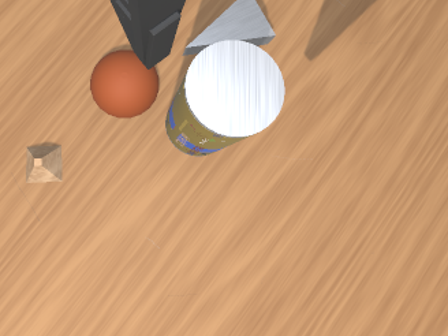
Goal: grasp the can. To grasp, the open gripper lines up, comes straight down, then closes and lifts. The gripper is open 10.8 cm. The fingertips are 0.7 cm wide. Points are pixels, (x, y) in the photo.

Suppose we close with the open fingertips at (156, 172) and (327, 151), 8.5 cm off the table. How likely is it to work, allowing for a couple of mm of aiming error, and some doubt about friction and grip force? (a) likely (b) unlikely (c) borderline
b
